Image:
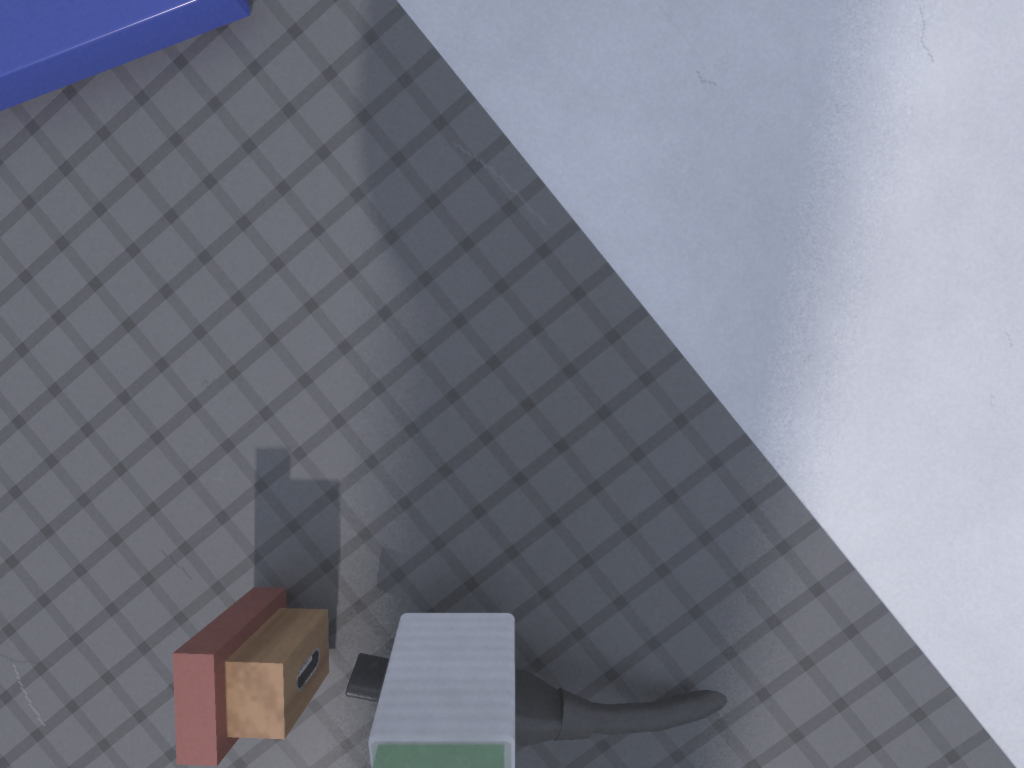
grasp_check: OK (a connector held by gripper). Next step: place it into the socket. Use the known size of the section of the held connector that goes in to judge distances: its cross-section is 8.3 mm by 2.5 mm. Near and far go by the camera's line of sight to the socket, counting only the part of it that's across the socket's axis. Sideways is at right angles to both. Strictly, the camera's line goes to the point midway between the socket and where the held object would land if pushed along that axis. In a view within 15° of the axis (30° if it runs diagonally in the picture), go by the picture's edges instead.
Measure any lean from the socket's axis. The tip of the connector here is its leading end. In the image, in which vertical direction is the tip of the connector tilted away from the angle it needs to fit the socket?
Up

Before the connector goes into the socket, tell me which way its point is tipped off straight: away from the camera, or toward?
Toward

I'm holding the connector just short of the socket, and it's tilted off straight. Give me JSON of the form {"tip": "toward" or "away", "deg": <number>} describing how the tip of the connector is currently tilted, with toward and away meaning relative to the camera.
{"tip": "toward", "deg": 12}
